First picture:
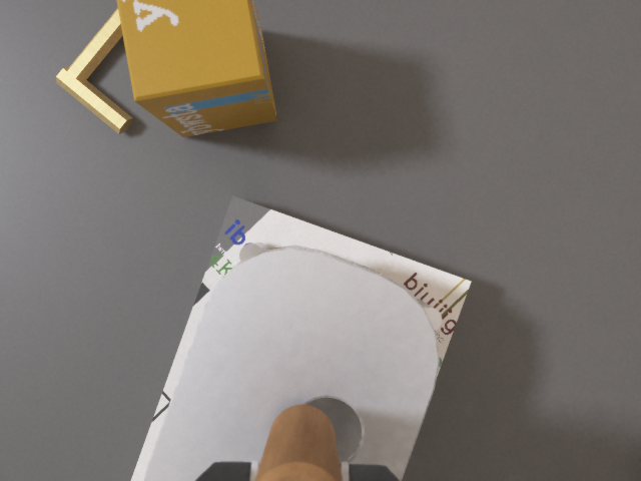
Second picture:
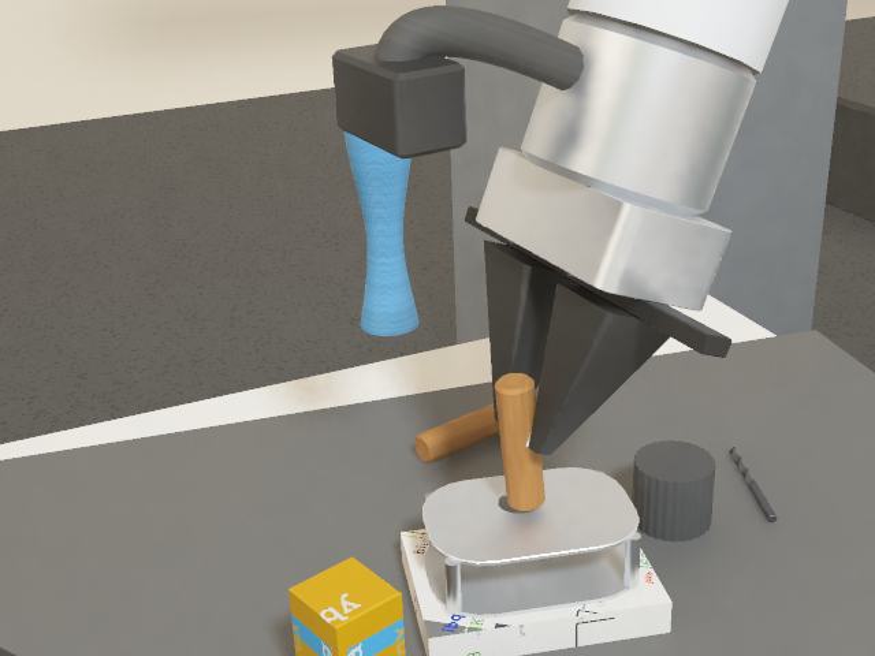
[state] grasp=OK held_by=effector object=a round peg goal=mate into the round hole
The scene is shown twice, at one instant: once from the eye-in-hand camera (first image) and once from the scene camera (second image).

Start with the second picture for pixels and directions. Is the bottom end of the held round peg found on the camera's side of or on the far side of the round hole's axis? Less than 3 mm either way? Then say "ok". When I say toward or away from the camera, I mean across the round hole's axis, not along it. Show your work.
The second picture: tip at (526, 502), round hole at (518, 500)
The first picture: tip at (302, 436), round hole at (327, 433)
Let g be the gap along the axis, d the offset away from the second picture's camera, and s the offset to the right in the second picture
s ≈ 2.8 mm
In the second picture it looks -0.4 mm out along the axis: 0.83 g + 0.55 d = -0.4
In the first picture it looks -5.0 mm across the axis (right is positive): 0.79 d - 0.61 s = -5.0
Solving: g = 2.3 mm, d = -4.2 mm
So: camera's side
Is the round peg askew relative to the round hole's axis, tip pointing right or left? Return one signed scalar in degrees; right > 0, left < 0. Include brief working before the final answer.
Tip at (526, 502)
30 mm back along its center line: (519, 429)
If it were straight, that would be at (526, 427)
The difference has a component of 7.1 px left
At about 2.98 px/mm, that's 7.1 / 2.98 = 2.4 mm
Its tail end leans asin(2.4 / 30) = 5° that way, so its tip points right
So: 5
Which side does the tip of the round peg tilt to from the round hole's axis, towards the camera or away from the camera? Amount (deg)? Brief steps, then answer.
Tip at (526, 502)
30 mm back along its center line: (519, 429)
If it were straight, that would be at (526, 427)
The difference has a component of 2.2 px towards the camera
At about 1.49 px/mm, that's 2.2 / 1.49 = 1.5 mm
Its tail end leans asin(1.5 / 30) = 3° that way, so its tip points away from the camera
So: 3° away
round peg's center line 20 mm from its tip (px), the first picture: (300, 460)
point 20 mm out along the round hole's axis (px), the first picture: (329, 467)
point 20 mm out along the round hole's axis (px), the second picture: (518, 452)
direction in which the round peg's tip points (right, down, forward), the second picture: [0.12, 0.88, 0.46]
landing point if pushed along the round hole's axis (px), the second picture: (526, 507)
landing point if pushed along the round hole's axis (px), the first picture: (302, 433)
